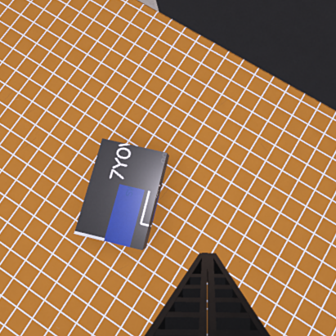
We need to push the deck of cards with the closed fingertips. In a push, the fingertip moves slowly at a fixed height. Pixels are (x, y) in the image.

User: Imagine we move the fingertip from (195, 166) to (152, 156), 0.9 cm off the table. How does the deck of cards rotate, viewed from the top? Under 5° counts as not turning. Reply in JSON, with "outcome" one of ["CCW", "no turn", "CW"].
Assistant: {"outcome": "CCW"}
